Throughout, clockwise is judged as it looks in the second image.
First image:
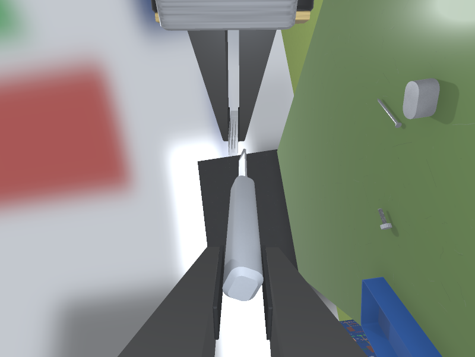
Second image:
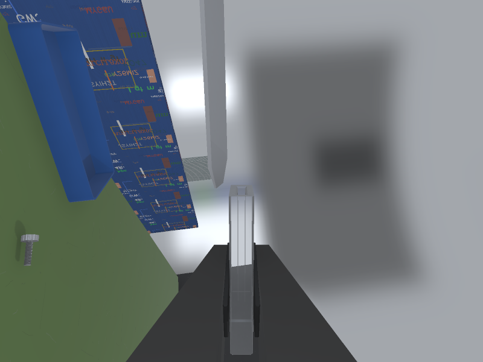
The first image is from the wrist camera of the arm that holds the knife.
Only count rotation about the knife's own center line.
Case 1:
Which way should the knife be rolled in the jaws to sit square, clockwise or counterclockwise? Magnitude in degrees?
Counterclockwise, 24°

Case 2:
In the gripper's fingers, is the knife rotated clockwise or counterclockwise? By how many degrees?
Clockwise, 24°
